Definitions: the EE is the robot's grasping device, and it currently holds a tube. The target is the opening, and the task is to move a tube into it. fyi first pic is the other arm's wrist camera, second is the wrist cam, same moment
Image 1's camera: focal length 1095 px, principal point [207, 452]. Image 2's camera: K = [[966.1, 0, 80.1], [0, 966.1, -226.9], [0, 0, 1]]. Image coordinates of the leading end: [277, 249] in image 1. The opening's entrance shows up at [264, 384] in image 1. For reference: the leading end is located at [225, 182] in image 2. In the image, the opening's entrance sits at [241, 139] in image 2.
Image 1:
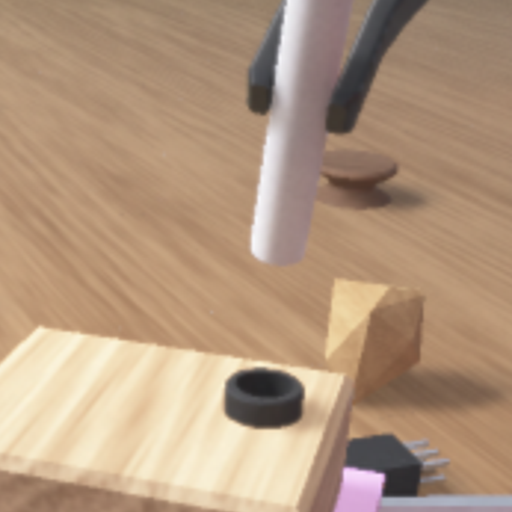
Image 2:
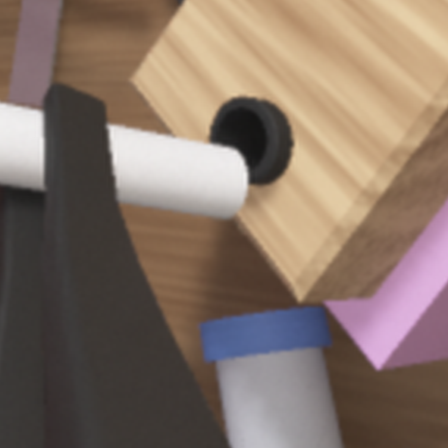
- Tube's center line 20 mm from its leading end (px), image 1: [297, 134]
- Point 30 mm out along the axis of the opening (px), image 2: [110, 121]
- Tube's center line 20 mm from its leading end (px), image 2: [97, 160]
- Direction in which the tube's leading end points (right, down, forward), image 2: [0.84, 0.32, 0.44]
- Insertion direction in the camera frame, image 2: [0.68, 0.33, 0.66]
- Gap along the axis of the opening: 17.9 mm
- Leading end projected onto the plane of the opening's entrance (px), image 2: [298, 188]
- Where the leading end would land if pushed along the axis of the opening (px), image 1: [269, 352]

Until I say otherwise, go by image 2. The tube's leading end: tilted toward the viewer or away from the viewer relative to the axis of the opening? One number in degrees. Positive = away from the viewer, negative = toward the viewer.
-15

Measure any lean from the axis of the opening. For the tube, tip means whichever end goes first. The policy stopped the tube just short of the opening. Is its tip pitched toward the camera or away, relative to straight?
Its tip is pitched toward the camera.

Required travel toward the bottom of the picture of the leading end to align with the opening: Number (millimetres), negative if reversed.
-5.9

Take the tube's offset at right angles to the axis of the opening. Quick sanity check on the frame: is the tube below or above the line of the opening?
Below

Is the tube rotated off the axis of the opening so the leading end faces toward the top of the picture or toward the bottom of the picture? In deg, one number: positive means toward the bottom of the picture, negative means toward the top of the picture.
3

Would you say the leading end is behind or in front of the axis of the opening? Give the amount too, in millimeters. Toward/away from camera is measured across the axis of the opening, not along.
In front, 10.1 mm

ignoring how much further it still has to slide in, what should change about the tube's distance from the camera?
make it farther

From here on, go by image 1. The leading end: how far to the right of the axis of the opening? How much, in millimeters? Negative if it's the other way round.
0.4

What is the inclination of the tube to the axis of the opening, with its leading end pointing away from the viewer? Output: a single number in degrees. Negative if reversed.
15
